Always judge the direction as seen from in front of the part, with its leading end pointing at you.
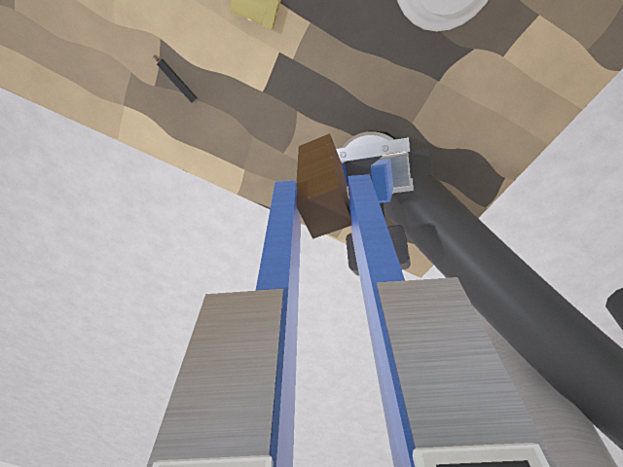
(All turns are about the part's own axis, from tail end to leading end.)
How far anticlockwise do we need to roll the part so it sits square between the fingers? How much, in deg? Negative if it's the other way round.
18

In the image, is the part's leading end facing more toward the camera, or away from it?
Away
